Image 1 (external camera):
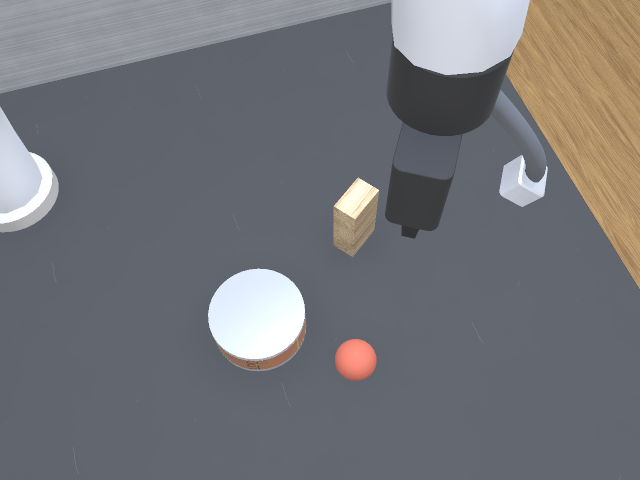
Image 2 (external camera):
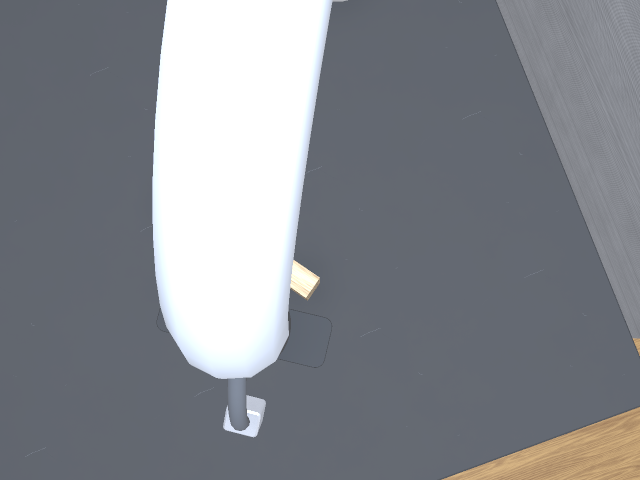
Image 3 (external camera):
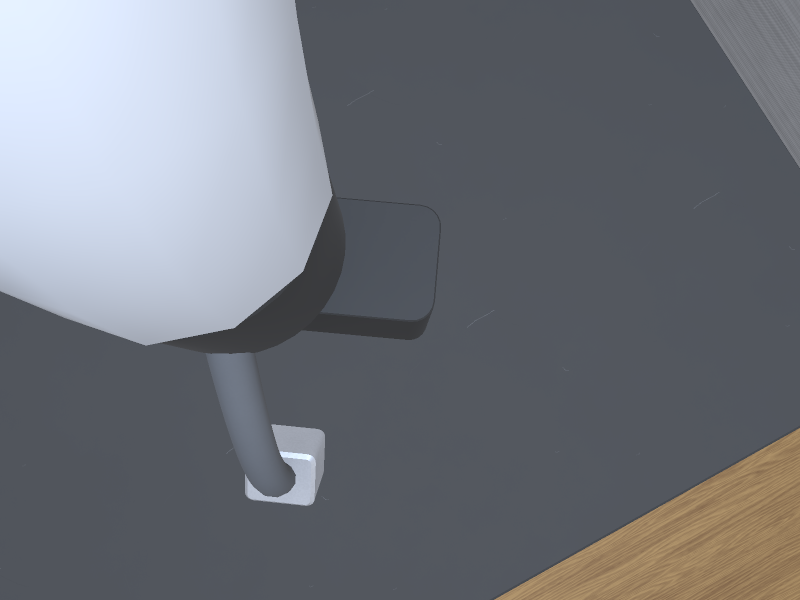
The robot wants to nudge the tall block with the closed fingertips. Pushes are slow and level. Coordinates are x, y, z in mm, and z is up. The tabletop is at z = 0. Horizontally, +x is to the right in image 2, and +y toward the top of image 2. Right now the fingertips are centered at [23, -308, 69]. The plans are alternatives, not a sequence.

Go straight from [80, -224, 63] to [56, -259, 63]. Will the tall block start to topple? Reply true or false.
true

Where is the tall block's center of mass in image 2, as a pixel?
[297, 279]

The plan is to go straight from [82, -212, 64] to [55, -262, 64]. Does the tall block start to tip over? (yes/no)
yes

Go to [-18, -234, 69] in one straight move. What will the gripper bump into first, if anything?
Nothing

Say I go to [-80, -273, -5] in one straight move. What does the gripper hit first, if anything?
The dome
